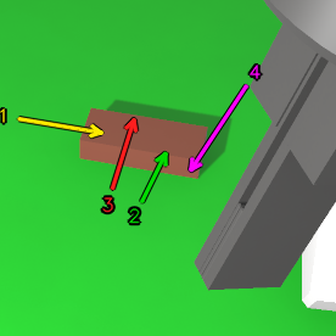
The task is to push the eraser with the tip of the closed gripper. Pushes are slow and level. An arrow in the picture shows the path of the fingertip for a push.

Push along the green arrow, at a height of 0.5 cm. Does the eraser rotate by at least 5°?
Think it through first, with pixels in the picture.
The push goes from (142, 201) to (165, 153).
In the picture, it goes mostly up.
The center of mass is at (143, 142).
The push's line passes right of the center of mass.
Pushing up, right of the center of mass, turns it counterclockwise.
Answer: Yes.
